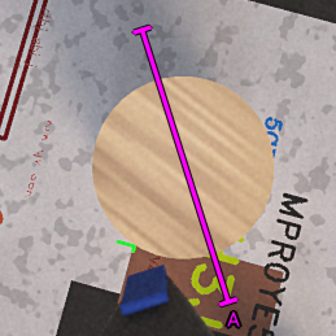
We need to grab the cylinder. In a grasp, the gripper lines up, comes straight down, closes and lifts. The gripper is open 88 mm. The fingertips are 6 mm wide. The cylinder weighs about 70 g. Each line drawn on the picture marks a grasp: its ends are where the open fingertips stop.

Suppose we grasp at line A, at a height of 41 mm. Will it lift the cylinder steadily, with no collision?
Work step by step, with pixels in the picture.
Open fingertips: (142, 30) and (228, 301)
Way in: clear.
The fingers overlap it by 16 mm from their tips.
Width at the pads: 50 mm
Once gripped, the pads press on it head-on.
Weight: about 70 g
Center of mass: (179, 165), 2 mm horizontally from the middle of where it's gripped
The pads can hold that.
Answer: Yes.
